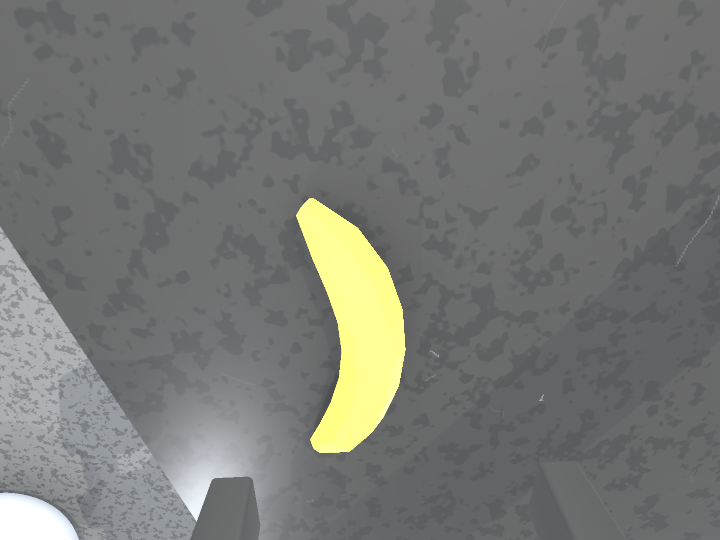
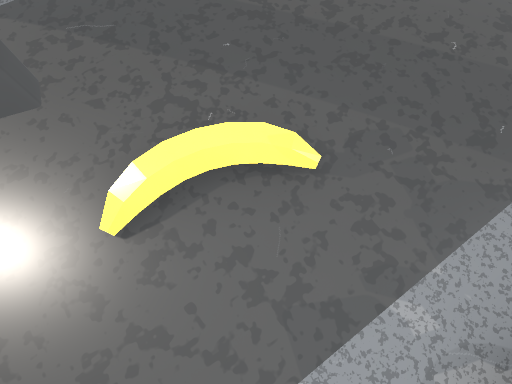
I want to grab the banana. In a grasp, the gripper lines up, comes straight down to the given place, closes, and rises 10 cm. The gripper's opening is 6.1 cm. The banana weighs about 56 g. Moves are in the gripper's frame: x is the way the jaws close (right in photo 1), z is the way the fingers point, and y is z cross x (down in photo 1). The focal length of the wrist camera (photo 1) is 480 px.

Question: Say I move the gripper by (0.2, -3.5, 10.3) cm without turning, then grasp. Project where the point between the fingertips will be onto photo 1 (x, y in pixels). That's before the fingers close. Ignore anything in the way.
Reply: (371, 194)

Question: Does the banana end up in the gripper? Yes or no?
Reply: No

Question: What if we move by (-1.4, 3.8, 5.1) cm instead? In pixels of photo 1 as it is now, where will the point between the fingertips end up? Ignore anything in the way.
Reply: (337, 445)

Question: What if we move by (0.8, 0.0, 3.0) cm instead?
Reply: (413, 398)
